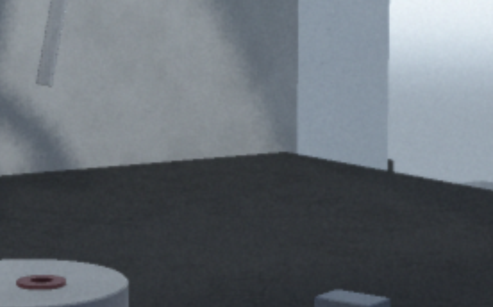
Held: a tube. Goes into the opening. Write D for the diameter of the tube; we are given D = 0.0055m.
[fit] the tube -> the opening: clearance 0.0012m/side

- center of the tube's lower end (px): [43, 84]
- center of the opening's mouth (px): [41, 280]
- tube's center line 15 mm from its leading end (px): [51, 39]
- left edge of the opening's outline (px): [29, 280]
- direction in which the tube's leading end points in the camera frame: [-0.18, 0.98, -0.07]
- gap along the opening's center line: 65.3 mm
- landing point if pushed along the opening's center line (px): [46, 281]
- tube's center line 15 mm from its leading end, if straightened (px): [42, 38]

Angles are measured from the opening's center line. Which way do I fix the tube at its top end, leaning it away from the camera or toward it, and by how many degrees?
Toward the camera, 10.8°

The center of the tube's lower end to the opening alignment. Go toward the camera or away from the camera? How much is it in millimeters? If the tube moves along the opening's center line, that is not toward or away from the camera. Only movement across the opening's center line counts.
Can't tell exactly from this view: somewhere between 1.0 mm away and 12.0 mm away. I'd look again from closer, or from another side.

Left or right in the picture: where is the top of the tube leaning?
Right

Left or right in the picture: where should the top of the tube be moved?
Left
